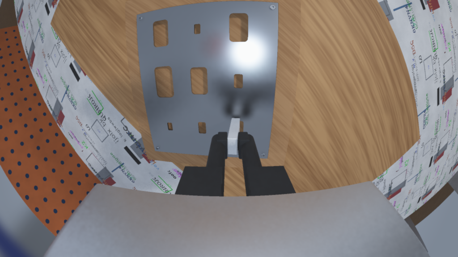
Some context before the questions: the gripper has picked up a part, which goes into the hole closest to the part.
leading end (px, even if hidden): (235, 125)
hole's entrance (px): (237, 129)
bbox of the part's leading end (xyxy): [232, 118, 239, 131]
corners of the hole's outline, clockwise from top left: (231, 120), (243, 121), (243, 137), (231, 137)
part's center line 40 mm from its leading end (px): (232, 146)
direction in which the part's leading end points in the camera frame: [0.10, -0.44, 0.89]
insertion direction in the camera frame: [0.10, -0.44, 0.89]
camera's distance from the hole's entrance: 18.1 cm
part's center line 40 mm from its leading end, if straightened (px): (232, 146)
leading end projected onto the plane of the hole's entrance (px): (235, 123)
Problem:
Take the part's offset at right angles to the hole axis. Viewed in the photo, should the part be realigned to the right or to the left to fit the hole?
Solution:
Right
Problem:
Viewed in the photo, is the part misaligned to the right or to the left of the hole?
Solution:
Left
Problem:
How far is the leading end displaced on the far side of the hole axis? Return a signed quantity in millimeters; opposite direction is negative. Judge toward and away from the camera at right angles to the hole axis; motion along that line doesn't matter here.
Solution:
-6.3
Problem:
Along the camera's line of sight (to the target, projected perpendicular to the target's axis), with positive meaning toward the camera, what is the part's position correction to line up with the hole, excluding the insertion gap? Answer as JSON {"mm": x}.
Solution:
{"mm": -6.3}
